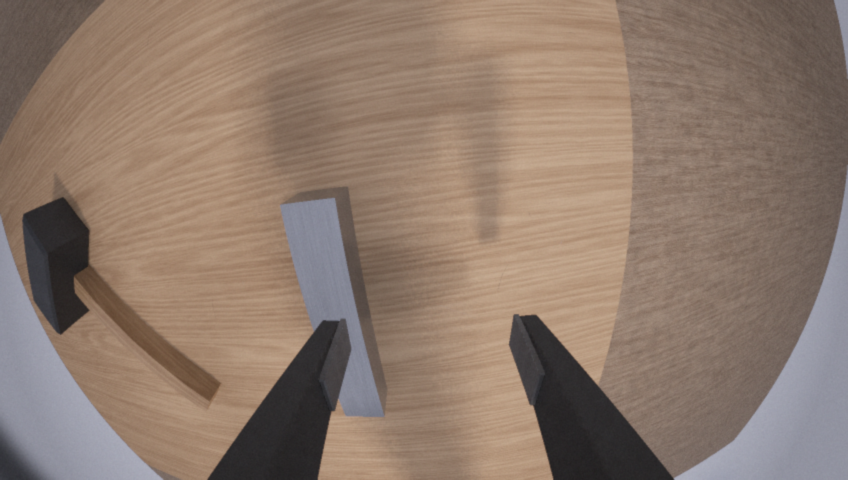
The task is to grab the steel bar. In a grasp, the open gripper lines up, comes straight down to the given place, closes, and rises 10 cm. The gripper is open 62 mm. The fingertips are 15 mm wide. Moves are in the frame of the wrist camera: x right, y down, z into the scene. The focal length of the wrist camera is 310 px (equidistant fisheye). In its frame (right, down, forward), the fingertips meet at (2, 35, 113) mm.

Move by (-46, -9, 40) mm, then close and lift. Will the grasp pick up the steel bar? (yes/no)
yes

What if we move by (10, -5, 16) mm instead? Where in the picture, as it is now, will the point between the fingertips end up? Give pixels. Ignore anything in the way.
(454, 312)

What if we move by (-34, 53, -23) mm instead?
(338, 475)

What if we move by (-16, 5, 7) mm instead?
(390, 340)

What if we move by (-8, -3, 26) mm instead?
(412, 310)

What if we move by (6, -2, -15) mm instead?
(449, 339)

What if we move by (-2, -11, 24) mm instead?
(424, 294)

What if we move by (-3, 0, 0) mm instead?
(422, 333)
